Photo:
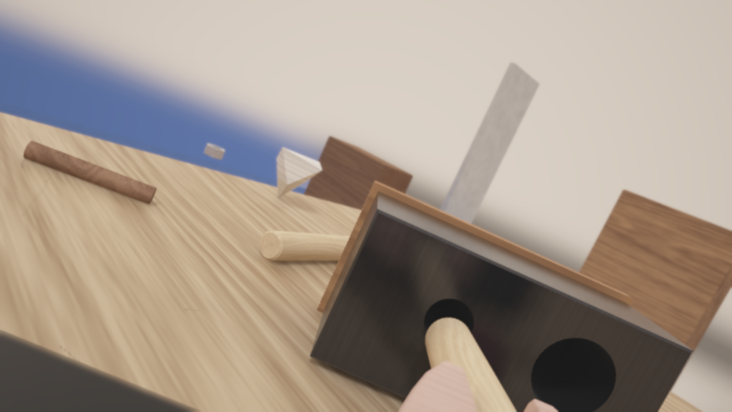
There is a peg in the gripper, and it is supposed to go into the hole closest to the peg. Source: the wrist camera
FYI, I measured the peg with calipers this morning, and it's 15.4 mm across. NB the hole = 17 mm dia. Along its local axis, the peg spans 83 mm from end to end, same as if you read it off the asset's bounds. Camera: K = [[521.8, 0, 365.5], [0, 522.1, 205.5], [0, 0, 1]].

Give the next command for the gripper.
Tilt the peg's rear end 7 degrees farther from the camera, pivoting on its leading end. Move the peg 2 mm right and 4 mm closer to the camera. Then push it straight in.
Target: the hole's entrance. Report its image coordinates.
(448, 322)
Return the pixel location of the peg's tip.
(448, 339)
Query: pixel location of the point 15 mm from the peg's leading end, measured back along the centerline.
(453, 353)
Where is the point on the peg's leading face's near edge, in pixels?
(441, 321)
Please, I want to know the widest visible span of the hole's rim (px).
50
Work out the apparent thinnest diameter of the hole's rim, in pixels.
47
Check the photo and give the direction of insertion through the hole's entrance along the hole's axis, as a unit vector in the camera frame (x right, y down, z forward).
[0.03, -0.15, 0.99]
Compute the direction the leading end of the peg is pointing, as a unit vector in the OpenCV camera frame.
[0.04, -0.03, 1.00]
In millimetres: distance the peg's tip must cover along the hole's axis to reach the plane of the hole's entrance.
3 mm
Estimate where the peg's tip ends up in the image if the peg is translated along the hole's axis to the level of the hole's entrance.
(446, 336)
